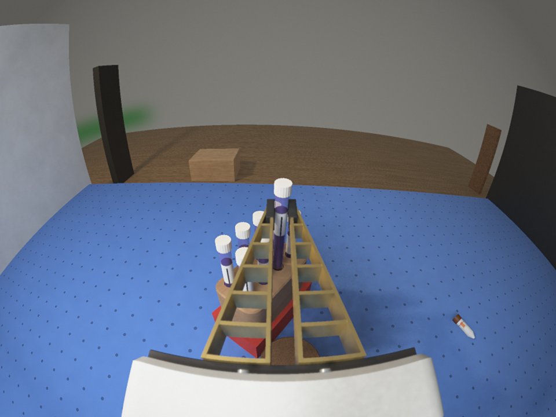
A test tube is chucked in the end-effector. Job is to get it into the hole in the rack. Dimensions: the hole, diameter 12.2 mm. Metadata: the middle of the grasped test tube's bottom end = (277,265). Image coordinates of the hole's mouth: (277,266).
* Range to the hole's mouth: 23.3 cm
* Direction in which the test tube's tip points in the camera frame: [-0.05, 0.78, 0.63]
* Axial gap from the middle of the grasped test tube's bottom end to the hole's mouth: 2 mm
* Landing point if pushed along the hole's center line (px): (277,266)
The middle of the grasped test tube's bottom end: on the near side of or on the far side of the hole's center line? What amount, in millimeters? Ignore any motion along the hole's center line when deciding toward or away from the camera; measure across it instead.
0 mm
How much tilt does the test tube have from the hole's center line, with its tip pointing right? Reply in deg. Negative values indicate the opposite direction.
-1
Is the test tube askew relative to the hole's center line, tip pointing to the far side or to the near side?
Far side
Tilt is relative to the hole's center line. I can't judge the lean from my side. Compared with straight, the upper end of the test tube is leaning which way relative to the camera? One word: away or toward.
toward
